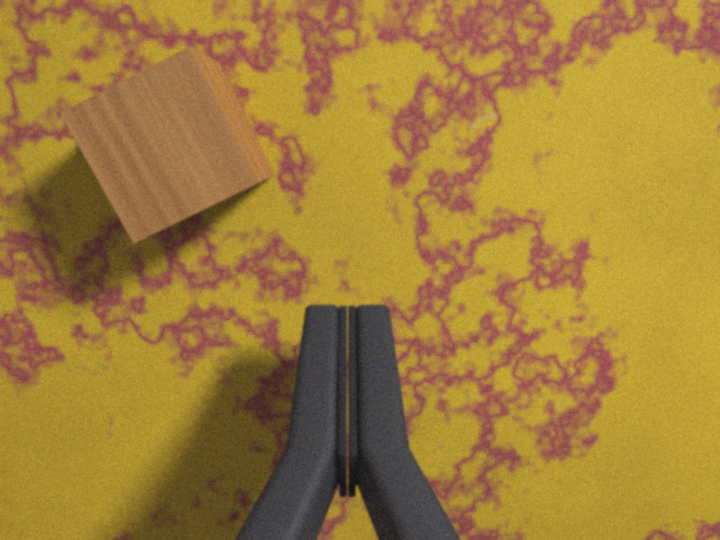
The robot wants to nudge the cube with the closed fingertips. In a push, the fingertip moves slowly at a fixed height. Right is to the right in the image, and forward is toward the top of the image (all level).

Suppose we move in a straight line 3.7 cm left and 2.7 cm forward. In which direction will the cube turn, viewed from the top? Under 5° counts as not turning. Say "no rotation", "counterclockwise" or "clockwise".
clockwise

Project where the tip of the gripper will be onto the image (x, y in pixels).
[153, 197]

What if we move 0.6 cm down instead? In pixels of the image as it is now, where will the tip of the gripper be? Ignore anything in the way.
[347, 322]

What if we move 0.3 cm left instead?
[332, 330]

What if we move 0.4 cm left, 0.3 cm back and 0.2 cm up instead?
[328, 348]
